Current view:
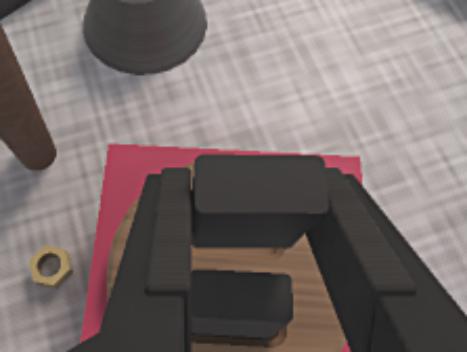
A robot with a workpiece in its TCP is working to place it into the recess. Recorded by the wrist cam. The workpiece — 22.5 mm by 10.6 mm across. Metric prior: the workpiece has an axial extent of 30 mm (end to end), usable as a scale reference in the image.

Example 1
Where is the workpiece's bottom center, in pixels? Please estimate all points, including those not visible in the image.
[241, 224]
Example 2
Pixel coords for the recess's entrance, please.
[235, 230]
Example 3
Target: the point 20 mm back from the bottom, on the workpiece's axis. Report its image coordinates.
[253, 200]
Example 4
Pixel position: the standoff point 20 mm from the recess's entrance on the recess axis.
[240, 206]
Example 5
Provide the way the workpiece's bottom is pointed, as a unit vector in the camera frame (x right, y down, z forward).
[-0.02, 0.37, 0.93]
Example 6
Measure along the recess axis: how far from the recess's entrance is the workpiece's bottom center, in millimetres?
30 mm
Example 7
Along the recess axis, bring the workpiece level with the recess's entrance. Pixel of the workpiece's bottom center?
[232, 257]
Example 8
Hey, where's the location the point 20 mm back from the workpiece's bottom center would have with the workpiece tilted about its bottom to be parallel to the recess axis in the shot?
[250, 193]
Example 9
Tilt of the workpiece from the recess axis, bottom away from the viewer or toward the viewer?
away
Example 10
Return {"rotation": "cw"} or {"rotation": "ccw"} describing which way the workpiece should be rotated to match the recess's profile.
{"rotation": "cw"}
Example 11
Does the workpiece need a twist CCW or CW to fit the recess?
It needs a 3° twist CW.
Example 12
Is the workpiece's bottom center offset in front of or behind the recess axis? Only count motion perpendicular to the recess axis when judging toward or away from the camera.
in front
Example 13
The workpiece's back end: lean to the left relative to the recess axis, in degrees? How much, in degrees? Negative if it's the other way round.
-3
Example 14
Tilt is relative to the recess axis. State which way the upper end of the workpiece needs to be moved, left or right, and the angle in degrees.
Left, 3 degrees
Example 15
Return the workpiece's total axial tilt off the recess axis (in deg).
4
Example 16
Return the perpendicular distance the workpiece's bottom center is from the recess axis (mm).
8
